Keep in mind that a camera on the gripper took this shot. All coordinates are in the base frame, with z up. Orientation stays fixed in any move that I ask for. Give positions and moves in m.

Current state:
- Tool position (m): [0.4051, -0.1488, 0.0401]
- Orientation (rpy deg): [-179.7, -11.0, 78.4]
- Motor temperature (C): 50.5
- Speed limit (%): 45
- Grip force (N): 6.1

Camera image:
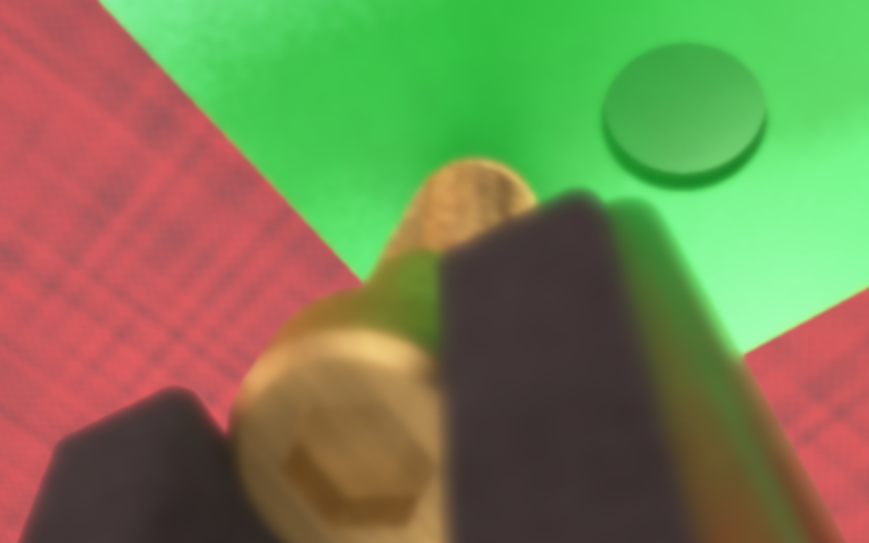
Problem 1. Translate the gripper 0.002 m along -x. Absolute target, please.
[0.4031, -0.1488, 0.0401]
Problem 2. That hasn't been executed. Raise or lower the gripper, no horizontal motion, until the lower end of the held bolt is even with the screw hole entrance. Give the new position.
[0.4051, -0.1488, 0.0394]
